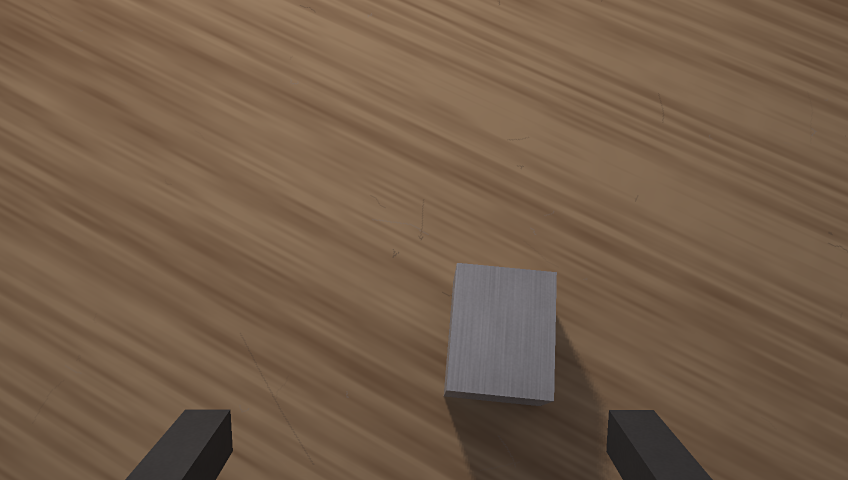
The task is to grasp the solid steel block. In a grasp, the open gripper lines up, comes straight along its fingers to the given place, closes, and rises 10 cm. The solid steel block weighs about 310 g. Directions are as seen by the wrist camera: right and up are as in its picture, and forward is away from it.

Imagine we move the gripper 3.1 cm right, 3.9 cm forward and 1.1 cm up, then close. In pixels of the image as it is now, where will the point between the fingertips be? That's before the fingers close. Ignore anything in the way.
[513, 355]

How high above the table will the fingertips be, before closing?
2.9 cm

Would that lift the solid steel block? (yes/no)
no
